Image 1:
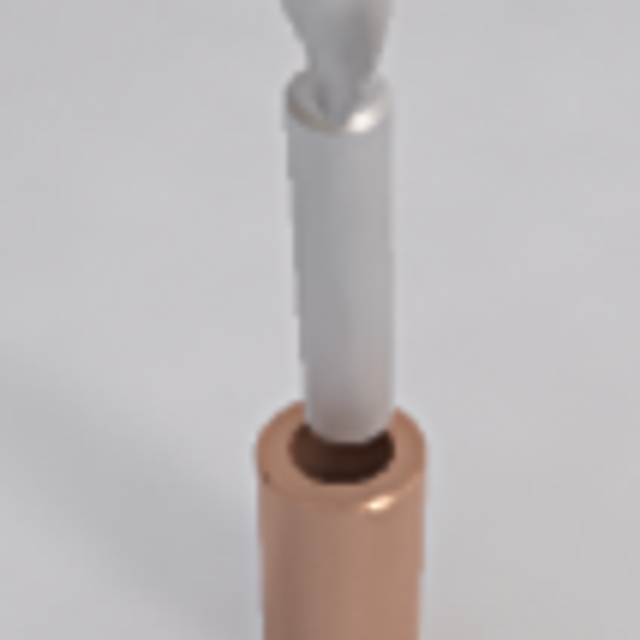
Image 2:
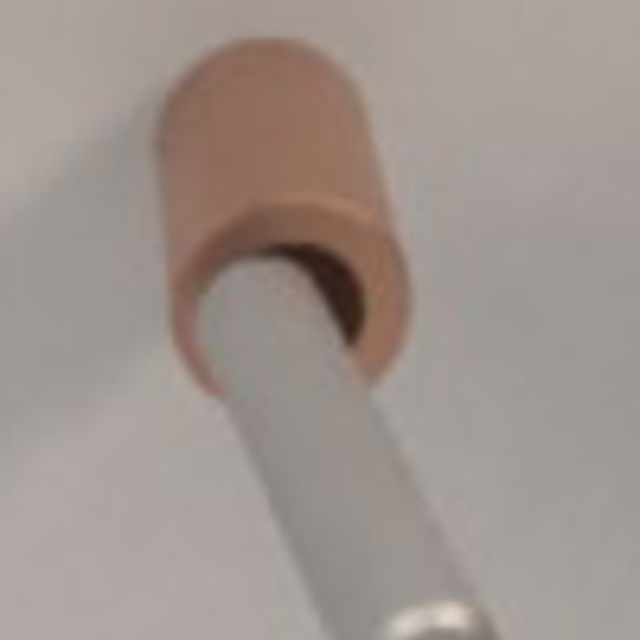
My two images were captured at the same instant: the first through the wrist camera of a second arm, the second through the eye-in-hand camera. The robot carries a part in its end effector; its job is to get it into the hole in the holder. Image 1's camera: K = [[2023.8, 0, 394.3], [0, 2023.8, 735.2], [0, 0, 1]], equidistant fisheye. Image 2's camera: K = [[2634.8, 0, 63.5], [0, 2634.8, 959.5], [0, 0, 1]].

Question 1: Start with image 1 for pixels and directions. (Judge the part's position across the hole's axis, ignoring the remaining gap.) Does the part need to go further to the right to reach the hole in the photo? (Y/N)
N
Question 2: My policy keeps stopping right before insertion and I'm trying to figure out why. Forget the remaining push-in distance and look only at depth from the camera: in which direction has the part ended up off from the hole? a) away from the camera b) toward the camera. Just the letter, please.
a
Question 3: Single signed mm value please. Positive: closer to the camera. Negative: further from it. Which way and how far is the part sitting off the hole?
-3.4
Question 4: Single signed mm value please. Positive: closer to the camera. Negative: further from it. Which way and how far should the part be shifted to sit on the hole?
3.4
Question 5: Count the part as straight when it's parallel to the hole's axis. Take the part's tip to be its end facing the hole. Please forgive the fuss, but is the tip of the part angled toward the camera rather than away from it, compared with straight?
No
